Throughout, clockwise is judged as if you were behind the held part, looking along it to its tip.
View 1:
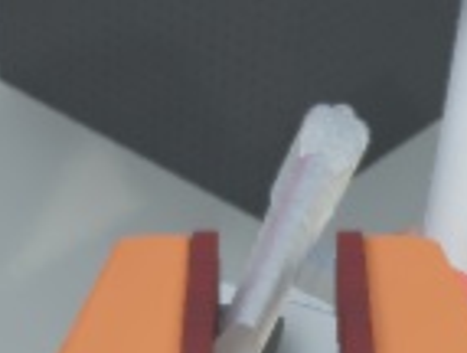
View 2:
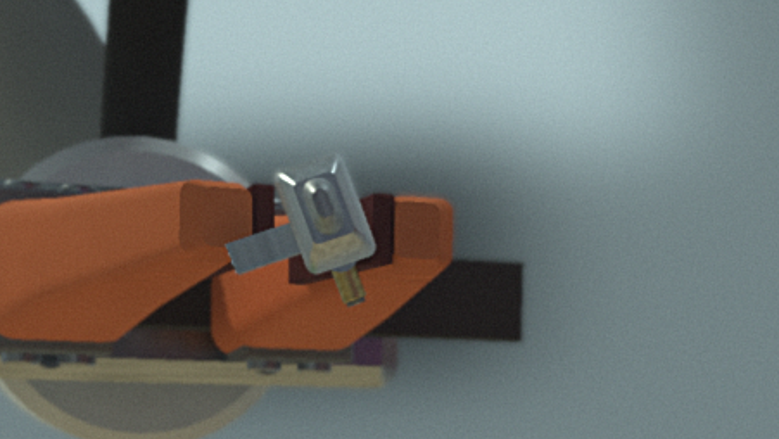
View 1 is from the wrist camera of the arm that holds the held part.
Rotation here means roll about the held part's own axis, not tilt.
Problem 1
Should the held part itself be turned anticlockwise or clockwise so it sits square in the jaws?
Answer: anticlockwise
